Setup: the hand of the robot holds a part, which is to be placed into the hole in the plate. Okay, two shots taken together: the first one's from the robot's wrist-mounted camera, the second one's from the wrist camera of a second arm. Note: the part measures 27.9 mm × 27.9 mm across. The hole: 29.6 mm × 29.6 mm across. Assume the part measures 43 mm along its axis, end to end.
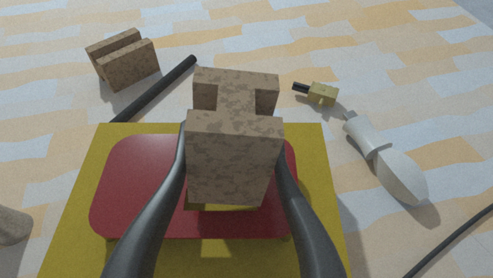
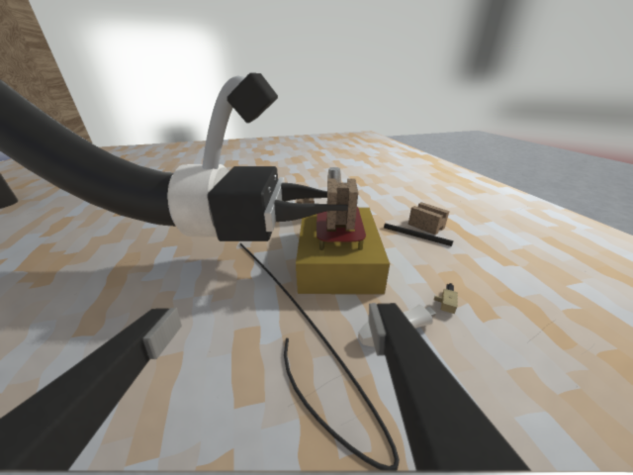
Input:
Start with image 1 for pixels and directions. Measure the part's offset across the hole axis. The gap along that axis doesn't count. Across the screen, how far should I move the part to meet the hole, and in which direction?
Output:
2.0 mm to the left

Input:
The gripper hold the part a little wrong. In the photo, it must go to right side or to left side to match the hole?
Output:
Left side

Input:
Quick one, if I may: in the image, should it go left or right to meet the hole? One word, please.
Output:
left

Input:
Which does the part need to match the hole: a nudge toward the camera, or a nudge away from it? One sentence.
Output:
It needs a nudge away from the camera.

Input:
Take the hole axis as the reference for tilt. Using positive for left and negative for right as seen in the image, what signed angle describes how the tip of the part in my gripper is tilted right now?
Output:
7°

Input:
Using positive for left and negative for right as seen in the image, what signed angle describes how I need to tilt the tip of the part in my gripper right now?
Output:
-7°
